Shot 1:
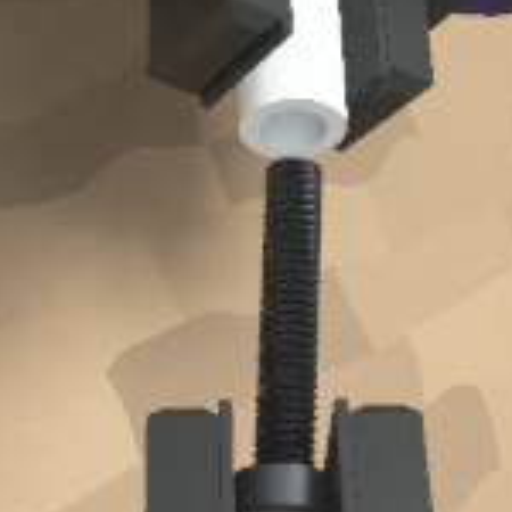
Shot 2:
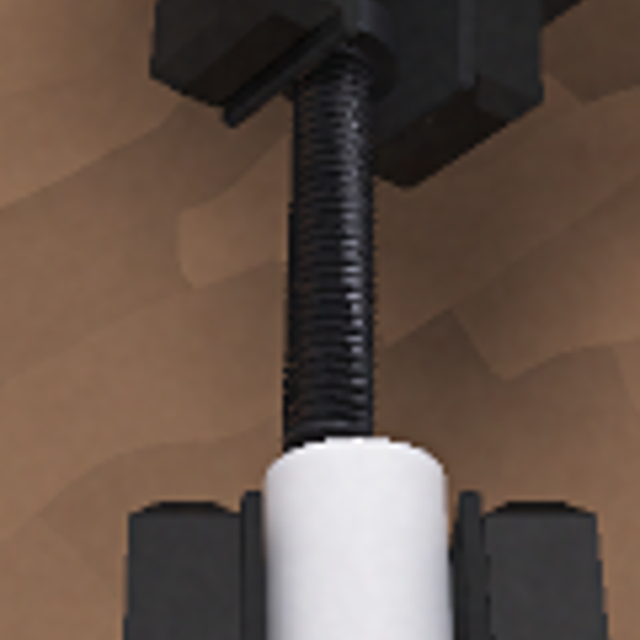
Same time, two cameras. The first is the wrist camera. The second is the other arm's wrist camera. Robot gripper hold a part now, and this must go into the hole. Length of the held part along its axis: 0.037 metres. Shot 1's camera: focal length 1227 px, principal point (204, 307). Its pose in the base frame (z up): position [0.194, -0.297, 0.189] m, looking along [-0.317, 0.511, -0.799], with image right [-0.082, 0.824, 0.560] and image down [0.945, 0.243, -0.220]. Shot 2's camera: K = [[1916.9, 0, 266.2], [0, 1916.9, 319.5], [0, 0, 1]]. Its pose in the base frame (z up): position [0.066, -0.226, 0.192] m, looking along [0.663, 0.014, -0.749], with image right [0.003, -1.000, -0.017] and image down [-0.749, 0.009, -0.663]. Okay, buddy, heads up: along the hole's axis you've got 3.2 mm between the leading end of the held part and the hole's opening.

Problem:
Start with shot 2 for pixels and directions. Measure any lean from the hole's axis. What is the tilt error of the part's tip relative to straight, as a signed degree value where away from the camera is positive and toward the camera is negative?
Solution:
-4.3°

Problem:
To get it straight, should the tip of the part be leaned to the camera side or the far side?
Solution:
Lean it 4.3° to the far side.

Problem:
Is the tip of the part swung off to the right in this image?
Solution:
No.

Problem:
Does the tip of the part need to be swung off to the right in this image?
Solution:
Yes.

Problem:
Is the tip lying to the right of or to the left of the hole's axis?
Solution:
Left

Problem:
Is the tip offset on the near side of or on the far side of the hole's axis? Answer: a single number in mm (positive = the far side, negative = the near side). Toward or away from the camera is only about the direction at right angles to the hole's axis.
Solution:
+2

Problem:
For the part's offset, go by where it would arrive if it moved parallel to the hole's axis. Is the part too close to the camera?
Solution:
No.

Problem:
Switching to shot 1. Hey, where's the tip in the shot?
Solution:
(294, 169)

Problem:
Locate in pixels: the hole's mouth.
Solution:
(293, 129)

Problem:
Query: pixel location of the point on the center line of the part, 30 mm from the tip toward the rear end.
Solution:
(284, 449)

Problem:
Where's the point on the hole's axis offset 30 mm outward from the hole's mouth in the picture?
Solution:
(306, 403)

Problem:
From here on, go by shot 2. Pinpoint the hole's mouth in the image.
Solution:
(354, 481)

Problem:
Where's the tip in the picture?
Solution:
(327, 451)

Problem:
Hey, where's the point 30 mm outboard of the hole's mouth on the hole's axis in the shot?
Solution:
(343, 95)

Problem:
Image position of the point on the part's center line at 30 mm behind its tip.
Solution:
(333, 99)

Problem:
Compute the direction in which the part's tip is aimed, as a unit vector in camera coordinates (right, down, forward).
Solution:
[-0.03, 0.80, -0.59]

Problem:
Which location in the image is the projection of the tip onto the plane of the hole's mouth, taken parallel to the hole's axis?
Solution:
(328, 496)

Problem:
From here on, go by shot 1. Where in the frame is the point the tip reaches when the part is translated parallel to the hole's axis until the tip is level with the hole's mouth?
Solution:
(293, 143)

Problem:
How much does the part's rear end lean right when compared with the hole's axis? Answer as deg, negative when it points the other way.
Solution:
-4.1
